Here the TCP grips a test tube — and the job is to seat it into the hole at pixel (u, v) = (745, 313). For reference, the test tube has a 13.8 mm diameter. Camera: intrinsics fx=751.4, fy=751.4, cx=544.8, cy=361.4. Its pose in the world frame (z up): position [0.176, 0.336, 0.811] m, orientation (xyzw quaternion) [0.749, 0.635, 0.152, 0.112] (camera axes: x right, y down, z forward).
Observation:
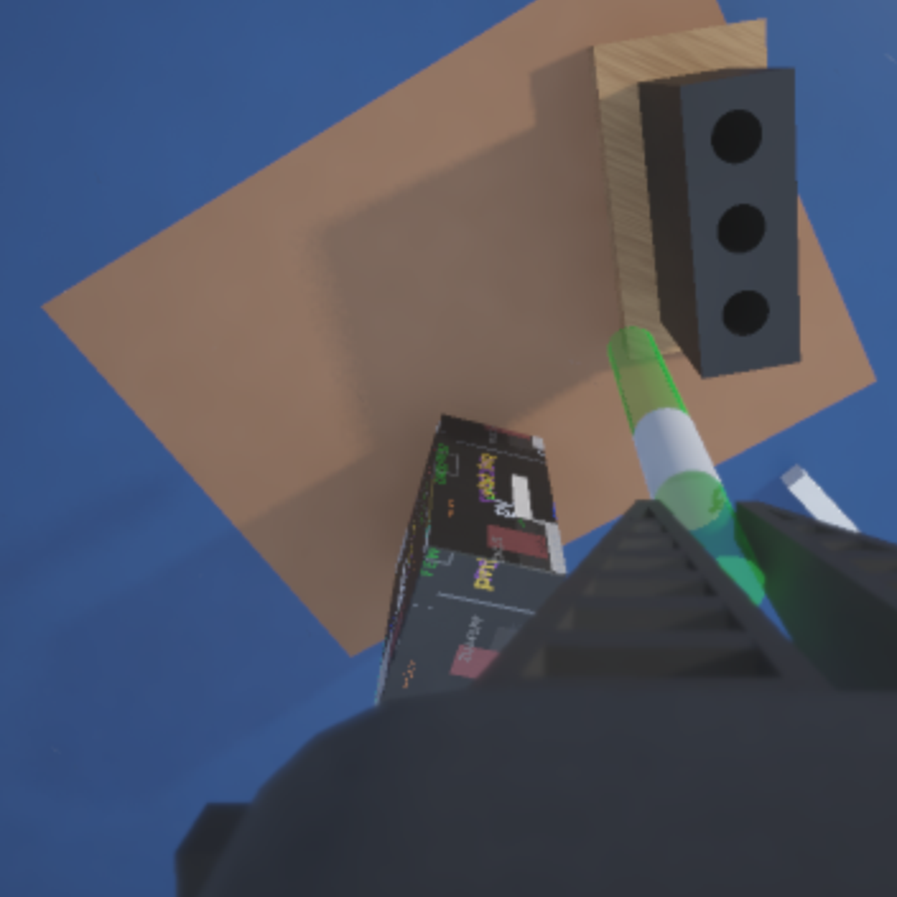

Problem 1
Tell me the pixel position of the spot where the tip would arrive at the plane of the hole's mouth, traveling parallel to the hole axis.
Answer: (615, 320)

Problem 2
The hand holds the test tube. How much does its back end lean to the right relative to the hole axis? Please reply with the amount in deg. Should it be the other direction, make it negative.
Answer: -2

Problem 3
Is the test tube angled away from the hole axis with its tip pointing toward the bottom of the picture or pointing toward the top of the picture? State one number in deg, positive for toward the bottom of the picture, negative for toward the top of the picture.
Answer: -3

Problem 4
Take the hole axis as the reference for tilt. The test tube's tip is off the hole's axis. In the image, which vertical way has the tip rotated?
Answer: Up

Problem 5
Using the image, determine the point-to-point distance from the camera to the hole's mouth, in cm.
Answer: 25.1 cm

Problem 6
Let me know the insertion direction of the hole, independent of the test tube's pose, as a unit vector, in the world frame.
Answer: [0.00, 0.00, -1.00]

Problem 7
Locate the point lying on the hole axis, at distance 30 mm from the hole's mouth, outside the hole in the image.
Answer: (780, 345)

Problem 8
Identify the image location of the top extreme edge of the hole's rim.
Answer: (748, 290)

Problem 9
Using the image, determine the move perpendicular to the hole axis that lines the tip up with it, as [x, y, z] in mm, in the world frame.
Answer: [5.1, 42.2, 0.0]

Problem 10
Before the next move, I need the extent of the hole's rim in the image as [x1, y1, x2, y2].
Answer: [722, 290, 769, 335]

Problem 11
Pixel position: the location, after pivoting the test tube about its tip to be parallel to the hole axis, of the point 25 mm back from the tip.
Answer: (649, 381)

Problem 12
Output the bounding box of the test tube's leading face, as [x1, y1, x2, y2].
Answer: [609, 327, 652, 367]

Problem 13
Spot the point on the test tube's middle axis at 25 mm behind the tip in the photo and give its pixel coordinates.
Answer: (645, 385)

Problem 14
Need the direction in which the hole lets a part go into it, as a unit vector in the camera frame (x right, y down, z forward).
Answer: [-0.09, -0.36, 0.93]

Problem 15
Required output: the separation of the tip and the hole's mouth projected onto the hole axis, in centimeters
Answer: 2.55 cm

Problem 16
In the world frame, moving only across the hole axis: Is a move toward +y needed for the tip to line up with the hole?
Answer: yes

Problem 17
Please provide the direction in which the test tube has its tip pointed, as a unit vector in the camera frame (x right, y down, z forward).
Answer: [-0.04, -0.40, 0.91]

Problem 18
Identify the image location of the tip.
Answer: (630, 347)
